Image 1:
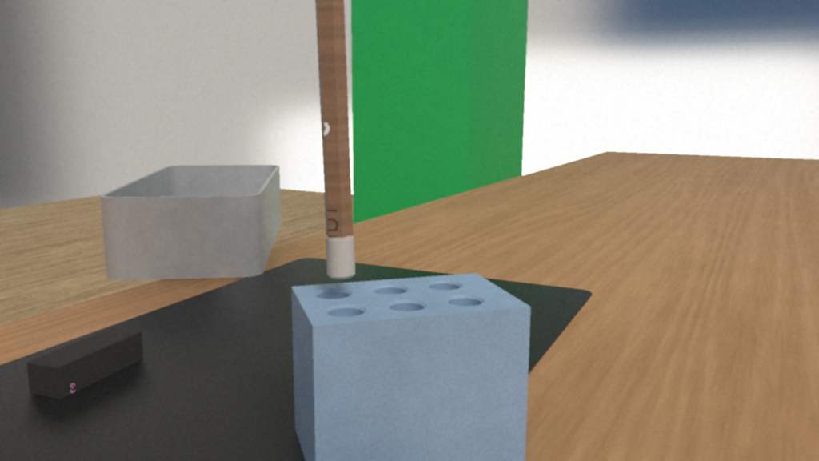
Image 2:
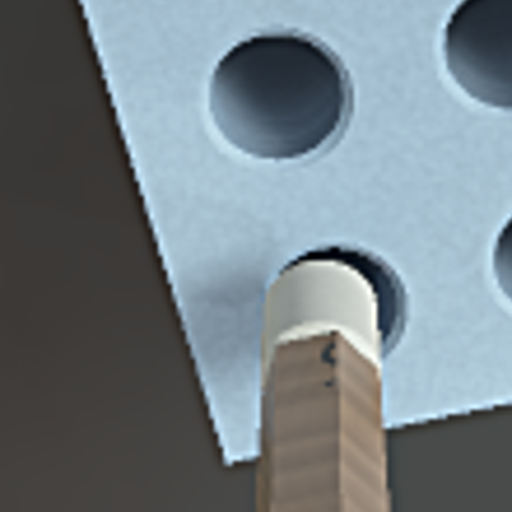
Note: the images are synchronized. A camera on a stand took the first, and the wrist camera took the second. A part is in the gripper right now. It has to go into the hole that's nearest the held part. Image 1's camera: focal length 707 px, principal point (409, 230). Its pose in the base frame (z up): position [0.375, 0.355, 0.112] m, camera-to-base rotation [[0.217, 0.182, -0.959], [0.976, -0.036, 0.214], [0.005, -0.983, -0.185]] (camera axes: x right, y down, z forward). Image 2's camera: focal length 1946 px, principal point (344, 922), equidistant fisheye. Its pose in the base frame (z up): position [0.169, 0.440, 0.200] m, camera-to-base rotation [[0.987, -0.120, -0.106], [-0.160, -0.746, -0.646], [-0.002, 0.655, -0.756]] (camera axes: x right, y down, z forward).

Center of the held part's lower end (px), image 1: (341, 276)
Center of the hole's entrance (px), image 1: (333, 293)
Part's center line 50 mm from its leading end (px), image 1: (334, 118)
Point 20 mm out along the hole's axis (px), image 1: (332, 231)
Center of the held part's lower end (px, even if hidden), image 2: (319, 306)
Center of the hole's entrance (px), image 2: (333, 310)
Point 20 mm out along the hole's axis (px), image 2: (331, 415)
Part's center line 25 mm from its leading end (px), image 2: (320, 456)
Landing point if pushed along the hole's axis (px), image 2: (320, 281)
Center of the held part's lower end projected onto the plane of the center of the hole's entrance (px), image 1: (341, 292)
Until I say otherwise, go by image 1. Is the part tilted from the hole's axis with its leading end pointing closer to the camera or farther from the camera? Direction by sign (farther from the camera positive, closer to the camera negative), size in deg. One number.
1
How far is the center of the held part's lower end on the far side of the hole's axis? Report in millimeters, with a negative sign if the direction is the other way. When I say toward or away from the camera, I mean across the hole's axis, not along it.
0.9
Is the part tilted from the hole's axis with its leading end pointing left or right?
Right
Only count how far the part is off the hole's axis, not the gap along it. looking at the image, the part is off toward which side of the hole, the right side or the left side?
the right side
